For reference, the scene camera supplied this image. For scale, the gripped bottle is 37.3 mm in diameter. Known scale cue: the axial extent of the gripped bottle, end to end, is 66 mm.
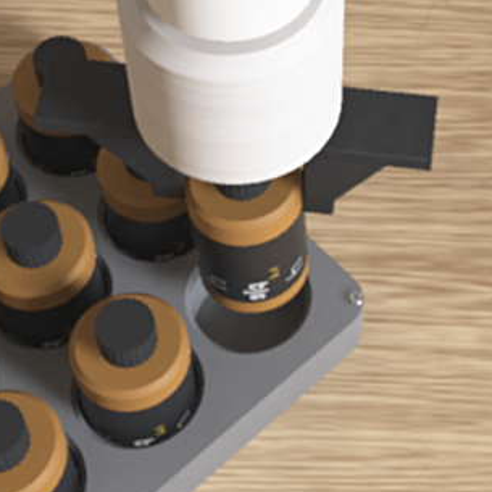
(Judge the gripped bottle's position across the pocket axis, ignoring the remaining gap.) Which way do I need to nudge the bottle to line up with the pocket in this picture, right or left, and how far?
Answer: Left, 2.6 mm
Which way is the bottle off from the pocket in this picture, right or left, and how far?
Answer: Right, 2.6 mm
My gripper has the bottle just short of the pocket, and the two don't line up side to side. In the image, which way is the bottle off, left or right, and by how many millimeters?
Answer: Right, 2.6 mm
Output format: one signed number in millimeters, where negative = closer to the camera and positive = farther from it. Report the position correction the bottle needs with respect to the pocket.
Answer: -3.6
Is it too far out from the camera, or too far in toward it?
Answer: Too far out from the camera, 3.6 mm.
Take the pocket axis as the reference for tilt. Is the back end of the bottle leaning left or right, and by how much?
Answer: Left, 2.0°
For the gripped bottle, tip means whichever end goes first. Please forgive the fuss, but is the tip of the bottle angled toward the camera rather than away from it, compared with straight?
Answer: Yes
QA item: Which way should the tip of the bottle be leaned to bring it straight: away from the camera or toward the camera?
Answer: The tip should be leaned 2.3° away from the camera.
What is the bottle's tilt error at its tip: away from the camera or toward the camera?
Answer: The tip is off by 2.3° toward the camera.
